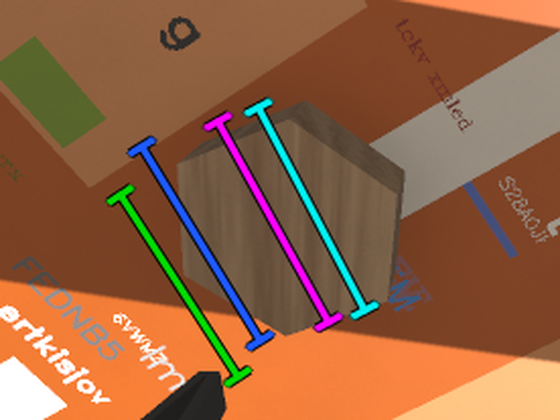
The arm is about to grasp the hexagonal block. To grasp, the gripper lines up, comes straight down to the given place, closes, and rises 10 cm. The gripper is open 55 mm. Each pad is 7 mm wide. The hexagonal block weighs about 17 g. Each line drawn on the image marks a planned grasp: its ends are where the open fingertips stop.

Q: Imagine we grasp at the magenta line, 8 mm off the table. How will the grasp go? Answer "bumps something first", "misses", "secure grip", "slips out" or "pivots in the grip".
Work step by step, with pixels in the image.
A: Open fingertips: (217, 121) and (328, 322)
Way in: clear.
The fingers overlap it by 7 mm from their tips.
Width at the pads: 47 mm
Once gripped, the pads press on it head-on.
Weight: about 17 g
Center of mass: (295, 222), 5 mm horizontally from the middle of where it's gripped
The pads can hold that.
Answer: secure grip
